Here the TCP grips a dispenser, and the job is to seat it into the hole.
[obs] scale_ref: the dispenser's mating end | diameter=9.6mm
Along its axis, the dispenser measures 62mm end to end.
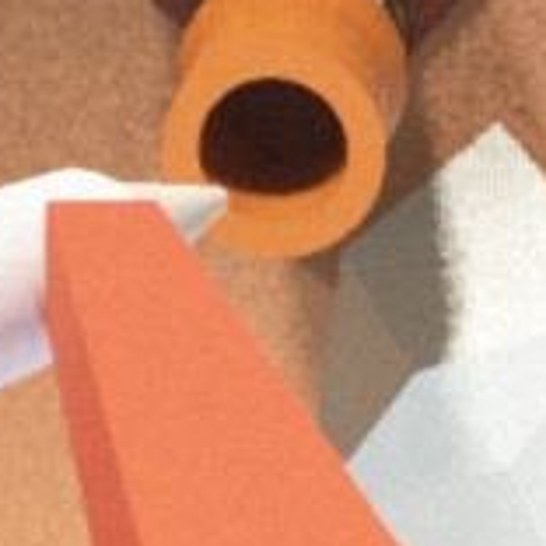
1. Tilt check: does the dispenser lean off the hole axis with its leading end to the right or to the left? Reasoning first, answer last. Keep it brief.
Leading end at [217, 199]
30 mm back along its center line: [55, 262]
If it were straight, that would be at [181, 305]
The difference has a component of 129.2 px to the left
At about 15.3 px/mm, that's 129.2 / 15.3 = 8.4 mm
Its tail end leans asin(8.4 / 30) = 16° that way, so its leading end points to the right
=> right
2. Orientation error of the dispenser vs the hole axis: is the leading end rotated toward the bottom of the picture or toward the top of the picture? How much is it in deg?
down, 4°
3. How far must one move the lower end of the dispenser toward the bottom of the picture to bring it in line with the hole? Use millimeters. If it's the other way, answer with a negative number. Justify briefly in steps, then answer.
Leading end at [217, 199], hole at [272, 150]
Gap along the axis ≈ 16.0 mm
Pushed straight in, it lands at [231, 157]
Its miss has a component of 8.5 px toward the bottom of the picture
Scale that way ≈ 11.37 px/mm
Offset = 8.5 / 11.37 = 0.7 mm
=> -0.7
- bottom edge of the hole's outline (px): [270, 223]
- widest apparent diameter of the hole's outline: 152 px
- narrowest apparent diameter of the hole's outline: 144 px
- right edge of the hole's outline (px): [348, 154]
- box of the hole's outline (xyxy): [197, 77, 348, 223]
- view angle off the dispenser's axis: 22°
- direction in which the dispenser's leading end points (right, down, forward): [0.50, -0.03, 0.87]
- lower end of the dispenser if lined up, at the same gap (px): [262, 192]
